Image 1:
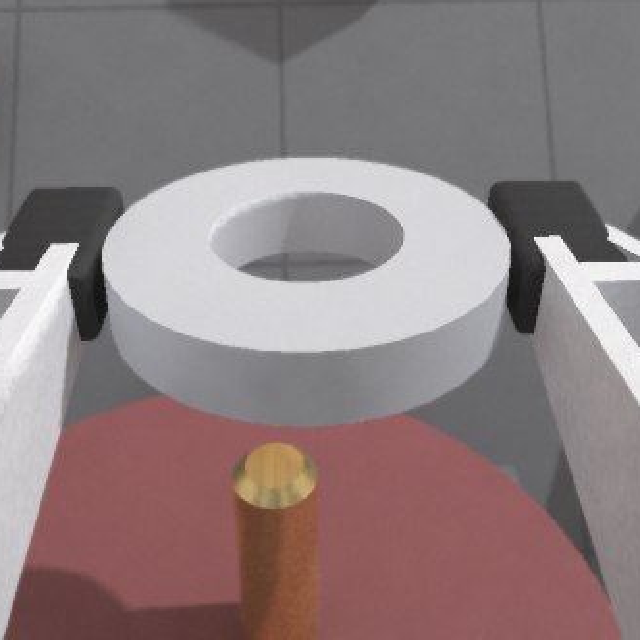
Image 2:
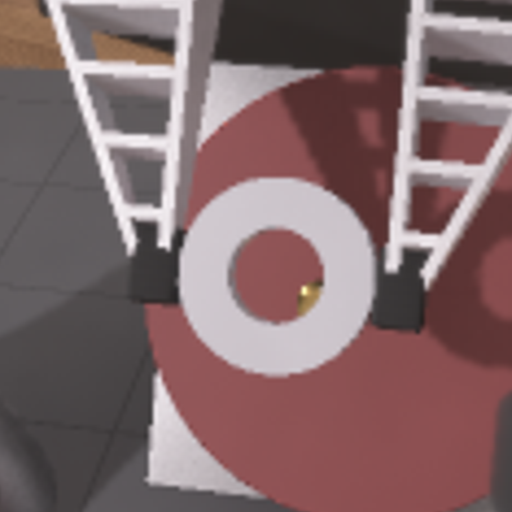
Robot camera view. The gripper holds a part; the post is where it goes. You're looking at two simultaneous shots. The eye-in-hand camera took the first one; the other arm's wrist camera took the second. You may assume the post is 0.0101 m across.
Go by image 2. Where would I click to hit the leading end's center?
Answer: [281, 275]

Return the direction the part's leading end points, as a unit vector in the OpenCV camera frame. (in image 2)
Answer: [0.18, -0.09, 0.98]

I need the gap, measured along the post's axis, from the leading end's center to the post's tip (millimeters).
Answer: 27

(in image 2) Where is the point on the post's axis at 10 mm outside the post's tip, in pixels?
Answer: [312, 306]

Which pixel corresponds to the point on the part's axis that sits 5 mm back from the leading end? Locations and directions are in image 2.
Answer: [277, 275]

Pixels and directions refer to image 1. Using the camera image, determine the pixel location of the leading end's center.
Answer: [307, 296]

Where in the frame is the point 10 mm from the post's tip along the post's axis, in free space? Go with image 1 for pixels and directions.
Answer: [271, 395]

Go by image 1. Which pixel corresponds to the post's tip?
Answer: [274, 464]

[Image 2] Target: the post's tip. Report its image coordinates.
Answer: [319, 304]

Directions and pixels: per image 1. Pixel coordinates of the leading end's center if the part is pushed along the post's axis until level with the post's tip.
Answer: [310, 504]

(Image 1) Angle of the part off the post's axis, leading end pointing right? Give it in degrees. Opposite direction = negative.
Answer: 0

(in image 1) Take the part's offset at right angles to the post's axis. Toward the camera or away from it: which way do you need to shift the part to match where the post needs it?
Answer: Away

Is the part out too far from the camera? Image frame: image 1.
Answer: No

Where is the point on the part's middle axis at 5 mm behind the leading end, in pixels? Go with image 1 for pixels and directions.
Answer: [306, 250]

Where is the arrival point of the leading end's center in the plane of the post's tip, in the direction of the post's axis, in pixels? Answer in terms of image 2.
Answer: [302, 274]
